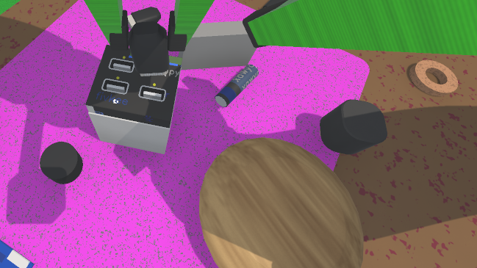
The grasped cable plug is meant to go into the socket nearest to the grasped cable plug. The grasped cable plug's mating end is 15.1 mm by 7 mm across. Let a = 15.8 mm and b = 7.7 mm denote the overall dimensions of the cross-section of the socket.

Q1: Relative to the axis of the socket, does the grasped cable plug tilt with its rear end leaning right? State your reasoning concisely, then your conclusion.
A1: Leading end at [153, 70]
30 mm back along its center line: [147, 36]
If it were straight, that would be at [155, 37]
The difference has a component of 8.0 px left
At about 2.06 px/mm, that's 8.0 / 2.06 = 3.9 mm
Its rear end leans asin(3.9 / 30) = 7° that way, so its leading end points right
Final answer: No
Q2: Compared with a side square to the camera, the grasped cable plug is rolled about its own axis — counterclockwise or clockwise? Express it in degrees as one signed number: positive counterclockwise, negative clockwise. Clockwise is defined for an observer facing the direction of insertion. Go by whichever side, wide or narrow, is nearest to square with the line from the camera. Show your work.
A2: Across its leading end, its midline runs from [140, 71] to [166, 70]
Square to the camera, that would run from [140, 73] to [166, 68]
So it's rolled about 9° clockwise
Final answer: -9
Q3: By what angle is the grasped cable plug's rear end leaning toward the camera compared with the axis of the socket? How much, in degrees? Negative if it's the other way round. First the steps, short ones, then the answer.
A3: Leading end at [153, 70]
30 mm back along its center line: [147, 36]
If it were straight, that would be at [155, 37]
The difference has a component of 1.3 px away from the camera
At about 1.62 px/mm, that's 1.3 / 1.62 = 0.8 mm
Its rear end leans asin(0.8 / 30) = 2° that way, so its leading end points toward the camera
Final answer: -2
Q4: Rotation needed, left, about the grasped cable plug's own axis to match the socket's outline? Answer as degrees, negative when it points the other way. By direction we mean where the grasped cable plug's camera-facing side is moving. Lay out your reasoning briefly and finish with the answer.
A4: Across its leading end, its midline runs from [140, 71] to [166, 70]
Matched to the socket, that would run from [140, 69] to [166, 72]
So it's rolled about 11° right
Final answer: +11
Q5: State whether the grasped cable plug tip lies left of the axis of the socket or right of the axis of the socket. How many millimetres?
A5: 0.0 mm
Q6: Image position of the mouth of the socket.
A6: [152, 93]
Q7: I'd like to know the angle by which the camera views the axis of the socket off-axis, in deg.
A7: 28
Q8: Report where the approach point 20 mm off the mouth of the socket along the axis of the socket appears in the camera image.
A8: [153, 78]
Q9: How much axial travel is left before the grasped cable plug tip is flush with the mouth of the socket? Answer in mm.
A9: 28.0 mm
